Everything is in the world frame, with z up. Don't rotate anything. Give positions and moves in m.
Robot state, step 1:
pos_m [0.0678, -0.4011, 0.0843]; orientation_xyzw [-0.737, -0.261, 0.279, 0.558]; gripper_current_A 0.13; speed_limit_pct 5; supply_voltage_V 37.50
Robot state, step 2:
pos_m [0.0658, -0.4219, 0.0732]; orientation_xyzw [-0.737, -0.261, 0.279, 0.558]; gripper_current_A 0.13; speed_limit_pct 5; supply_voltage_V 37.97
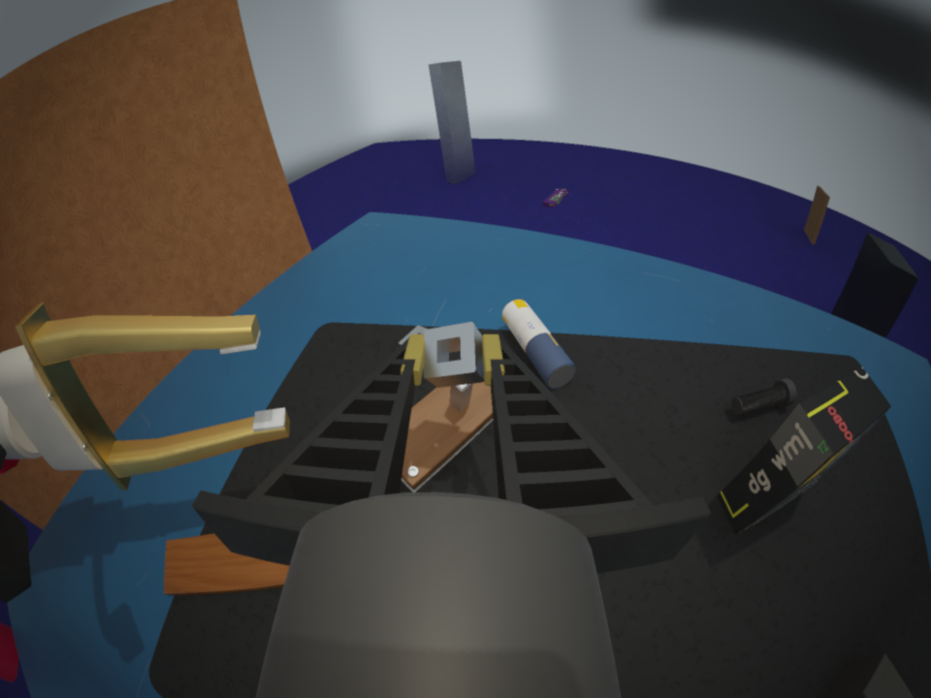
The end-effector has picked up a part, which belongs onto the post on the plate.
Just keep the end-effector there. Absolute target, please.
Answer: [0.0658, -0.4219, 0.0732]
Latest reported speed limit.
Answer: 5%
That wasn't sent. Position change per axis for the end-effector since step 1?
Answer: [-0.0020, -0.0208, -0.0111]
